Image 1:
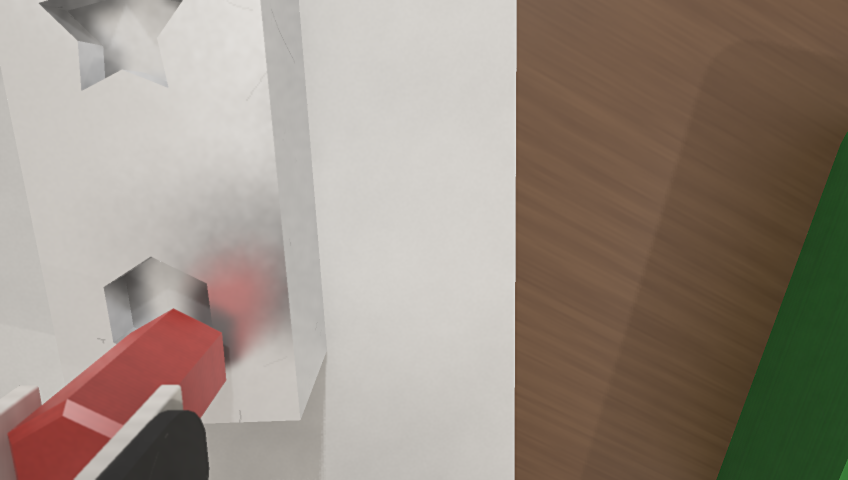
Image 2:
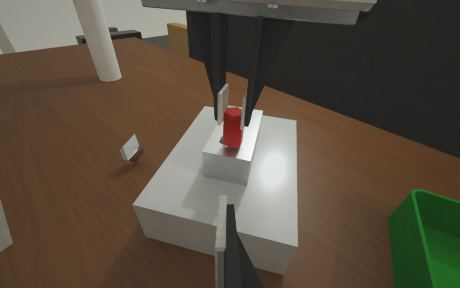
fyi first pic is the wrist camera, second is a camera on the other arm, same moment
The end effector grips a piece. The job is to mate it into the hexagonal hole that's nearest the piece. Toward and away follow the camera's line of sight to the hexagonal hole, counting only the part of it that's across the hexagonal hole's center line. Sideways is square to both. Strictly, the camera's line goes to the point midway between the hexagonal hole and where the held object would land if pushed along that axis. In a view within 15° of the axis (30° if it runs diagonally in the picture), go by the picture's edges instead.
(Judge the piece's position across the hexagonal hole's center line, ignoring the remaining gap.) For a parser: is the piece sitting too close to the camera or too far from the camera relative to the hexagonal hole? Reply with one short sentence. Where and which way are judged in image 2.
It is too close to the camera.
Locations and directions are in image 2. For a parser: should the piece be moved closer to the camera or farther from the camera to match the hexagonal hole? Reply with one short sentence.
It should be moved farther from the camera.
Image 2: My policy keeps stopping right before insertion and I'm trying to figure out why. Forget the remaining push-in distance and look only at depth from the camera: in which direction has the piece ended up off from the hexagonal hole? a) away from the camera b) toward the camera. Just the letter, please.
b
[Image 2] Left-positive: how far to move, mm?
2.4 mm
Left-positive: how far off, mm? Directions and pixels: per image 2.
-2.4 mm
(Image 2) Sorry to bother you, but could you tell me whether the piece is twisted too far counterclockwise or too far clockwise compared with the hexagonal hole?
Clockwise
